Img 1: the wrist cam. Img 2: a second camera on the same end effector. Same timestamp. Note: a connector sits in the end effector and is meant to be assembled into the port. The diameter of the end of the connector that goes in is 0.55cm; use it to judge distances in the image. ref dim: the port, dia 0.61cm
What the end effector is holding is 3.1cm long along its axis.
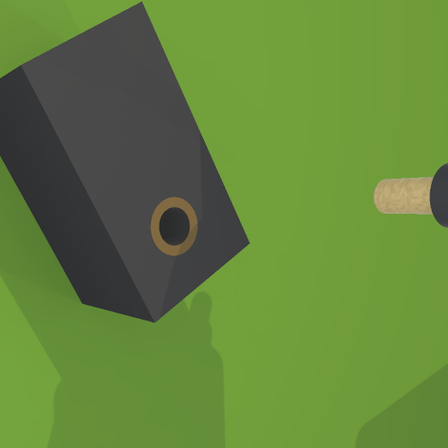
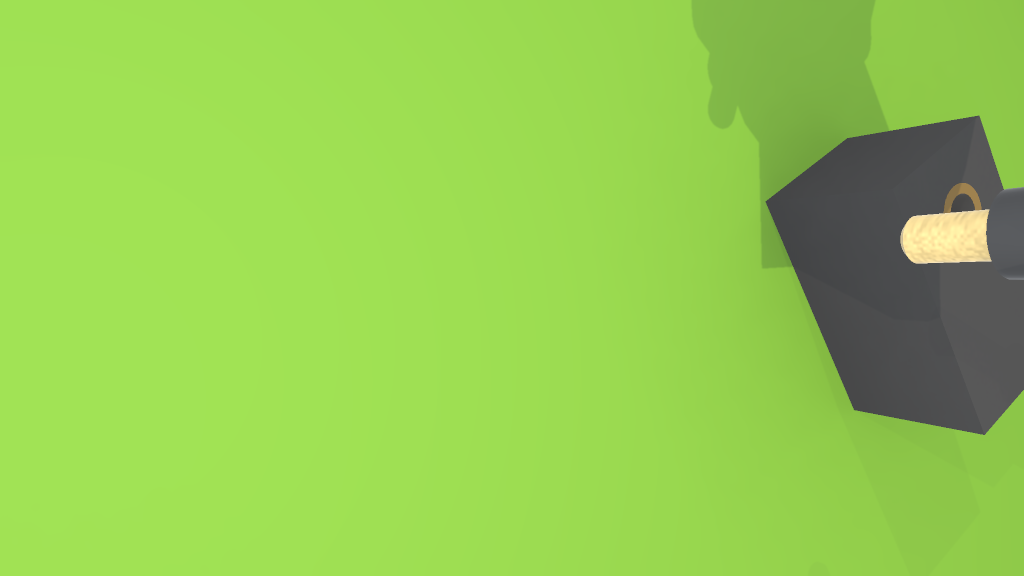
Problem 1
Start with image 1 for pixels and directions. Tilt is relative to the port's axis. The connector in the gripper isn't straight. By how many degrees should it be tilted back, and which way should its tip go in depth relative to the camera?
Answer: 3°, tip toward the camera

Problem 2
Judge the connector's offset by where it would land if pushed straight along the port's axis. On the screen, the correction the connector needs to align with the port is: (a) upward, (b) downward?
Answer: (b) downward

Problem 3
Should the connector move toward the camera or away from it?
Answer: toward
